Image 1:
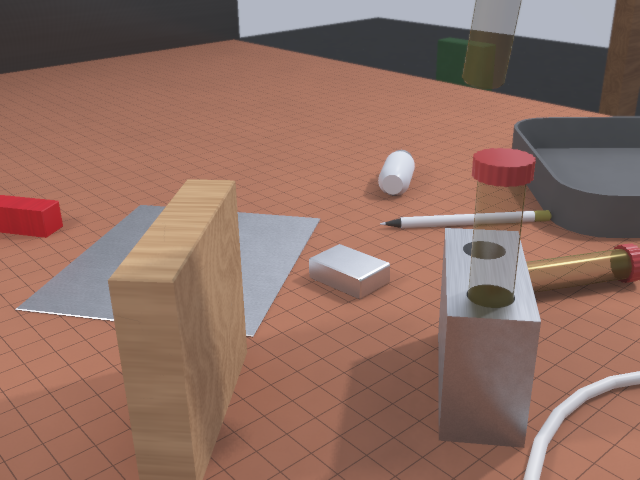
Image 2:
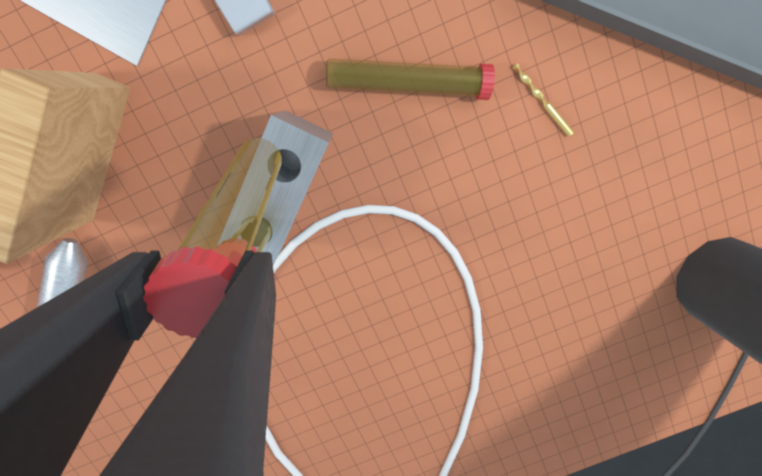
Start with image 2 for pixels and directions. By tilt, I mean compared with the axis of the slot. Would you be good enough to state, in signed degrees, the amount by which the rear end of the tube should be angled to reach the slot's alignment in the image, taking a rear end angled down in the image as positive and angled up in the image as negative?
-11.5°
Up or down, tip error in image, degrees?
Up 11.5°
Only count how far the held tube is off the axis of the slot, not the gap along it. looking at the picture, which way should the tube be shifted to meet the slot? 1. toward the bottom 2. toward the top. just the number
1
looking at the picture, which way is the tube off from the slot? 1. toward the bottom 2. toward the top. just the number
2
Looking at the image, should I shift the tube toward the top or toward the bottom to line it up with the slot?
Shift it toward the bottom of the image.
